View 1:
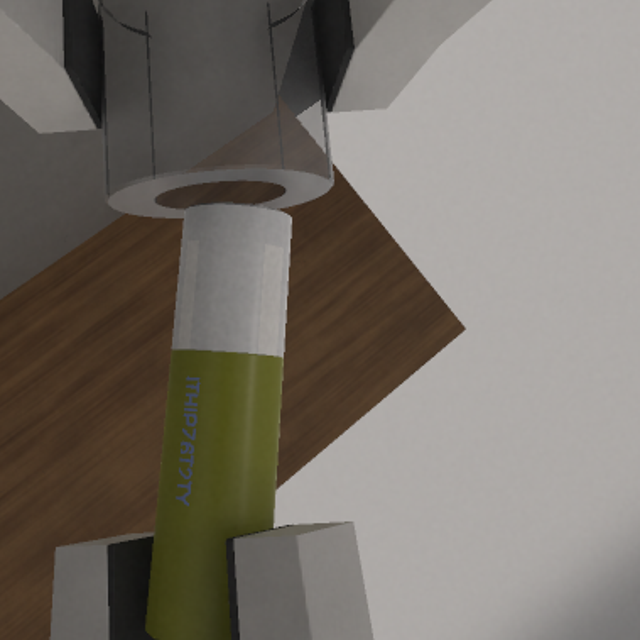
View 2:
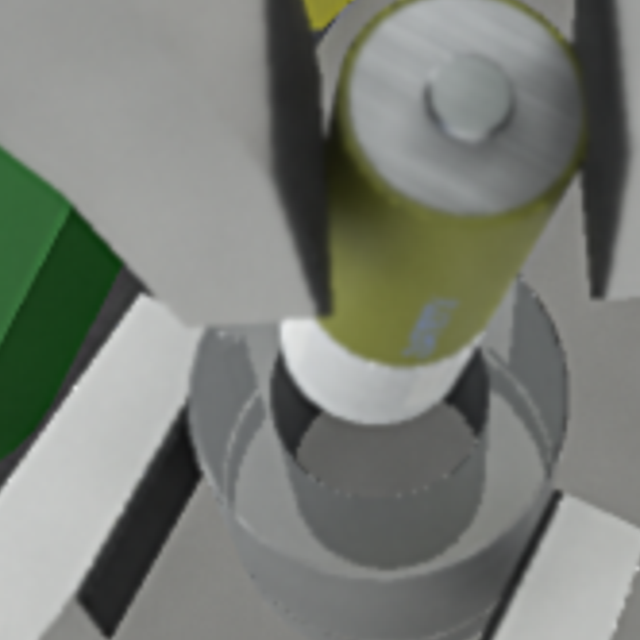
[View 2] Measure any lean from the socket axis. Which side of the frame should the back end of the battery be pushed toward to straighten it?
Left
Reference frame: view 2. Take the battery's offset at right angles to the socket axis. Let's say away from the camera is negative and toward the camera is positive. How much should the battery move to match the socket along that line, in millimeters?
+4 mm
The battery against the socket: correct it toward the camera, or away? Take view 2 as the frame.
toward the camera
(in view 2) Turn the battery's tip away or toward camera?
toward
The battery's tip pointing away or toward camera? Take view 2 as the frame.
away
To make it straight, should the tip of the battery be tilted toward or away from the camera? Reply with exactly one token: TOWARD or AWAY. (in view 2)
TOWARD
